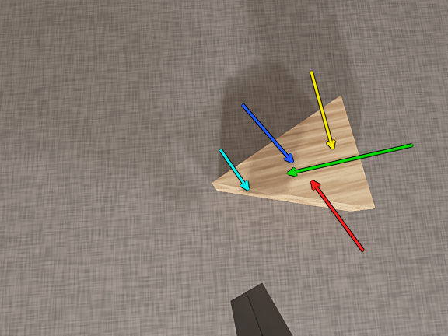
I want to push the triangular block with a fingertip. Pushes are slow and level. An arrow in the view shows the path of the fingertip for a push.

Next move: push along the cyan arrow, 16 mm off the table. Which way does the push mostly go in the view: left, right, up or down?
down

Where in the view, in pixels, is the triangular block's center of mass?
(303, 167)

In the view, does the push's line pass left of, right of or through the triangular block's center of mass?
Left of it

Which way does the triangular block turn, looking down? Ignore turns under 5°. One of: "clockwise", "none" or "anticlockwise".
anticlockwise
